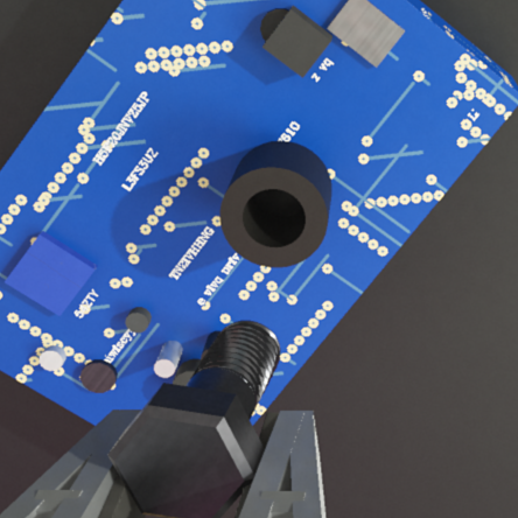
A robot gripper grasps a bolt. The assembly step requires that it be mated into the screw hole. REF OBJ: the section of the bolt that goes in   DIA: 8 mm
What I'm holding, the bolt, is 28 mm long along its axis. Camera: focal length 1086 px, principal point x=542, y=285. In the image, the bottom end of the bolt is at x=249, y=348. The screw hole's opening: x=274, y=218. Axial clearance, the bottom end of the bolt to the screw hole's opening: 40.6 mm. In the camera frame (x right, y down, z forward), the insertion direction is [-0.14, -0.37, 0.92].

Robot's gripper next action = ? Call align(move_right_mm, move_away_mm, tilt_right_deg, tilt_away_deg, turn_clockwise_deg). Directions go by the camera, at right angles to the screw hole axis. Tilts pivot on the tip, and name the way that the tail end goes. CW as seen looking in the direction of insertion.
align(-1.3, -3.0, 7, -3, 0)
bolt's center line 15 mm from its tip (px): x=215, y=407
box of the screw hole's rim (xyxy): [242, 188, 305, 247]
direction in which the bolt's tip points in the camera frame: [-0.01, -0.37, 0.93]
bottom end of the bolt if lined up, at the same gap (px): x=244, y=323
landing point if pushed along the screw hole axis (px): x=277, y=238
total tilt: 8°
